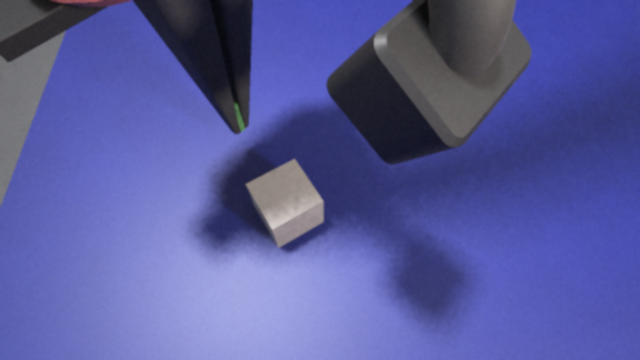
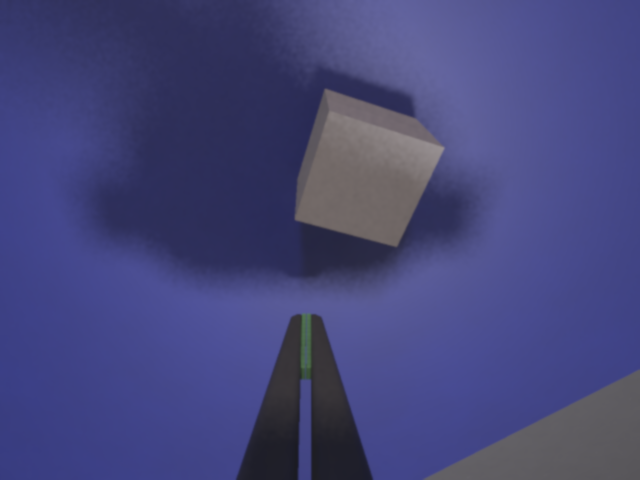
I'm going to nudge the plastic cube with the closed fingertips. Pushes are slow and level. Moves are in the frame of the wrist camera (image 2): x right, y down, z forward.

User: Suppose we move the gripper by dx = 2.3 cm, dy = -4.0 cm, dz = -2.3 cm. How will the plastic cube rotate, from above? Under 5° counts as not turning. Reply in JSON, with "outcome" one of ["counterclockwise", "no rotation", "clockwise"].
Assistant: {"outcome": "counterclockwise"}

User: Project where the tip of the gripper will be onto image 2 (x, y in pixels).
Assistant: (391, 184)
